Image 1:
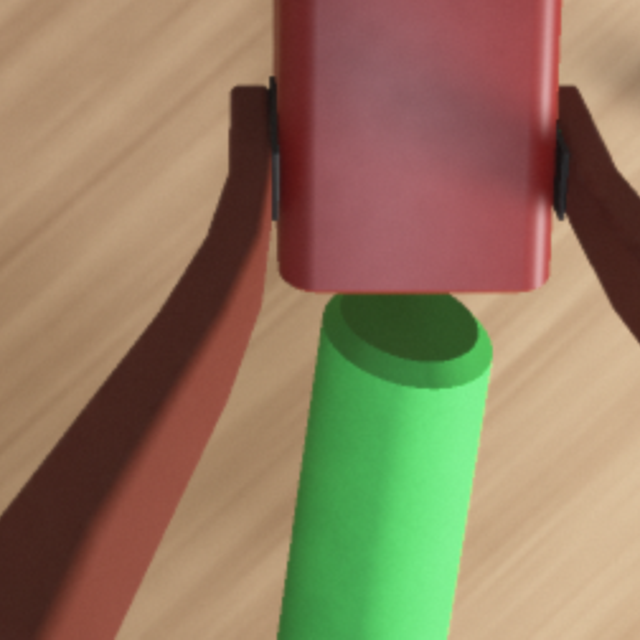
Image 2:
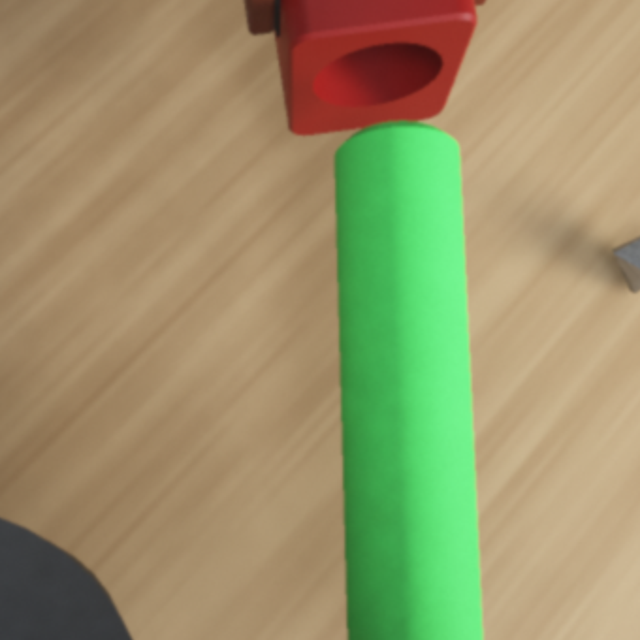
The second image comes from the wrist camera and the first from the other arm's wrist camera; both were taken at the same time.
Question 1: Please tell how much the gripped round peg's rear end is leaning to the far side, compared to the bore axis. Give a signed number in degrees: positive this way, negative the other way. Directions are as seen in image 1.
-3
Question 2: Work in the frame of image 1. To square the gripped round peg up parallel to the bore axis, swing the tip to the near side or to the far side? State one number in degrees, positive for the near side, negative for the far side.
3
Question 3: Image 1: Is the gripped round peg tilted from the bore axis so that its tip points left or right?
Right
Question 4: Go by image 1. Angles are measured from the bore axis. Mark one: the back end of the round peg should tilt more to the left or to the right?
right
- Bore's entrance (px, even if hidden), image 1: [402, 212]
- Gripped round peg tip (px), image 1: [409, 316]
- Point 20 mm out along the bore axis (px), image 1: [398, 358]
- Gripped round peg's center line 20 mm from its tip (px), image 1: [386, 464]
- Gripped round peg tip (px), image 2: [395, 144]
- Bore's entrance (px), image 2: [377, 76]
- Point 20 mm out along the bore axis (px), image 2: [395, 187]
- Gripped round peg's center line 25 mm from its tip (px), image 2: [401, 286]
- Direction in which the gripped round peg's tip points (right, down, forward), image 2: [-0.02, -0.99, 0.14]
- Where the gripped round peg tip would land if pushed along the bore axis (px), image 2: [384, 71]
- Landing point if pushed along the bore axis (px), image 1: [411, 220]
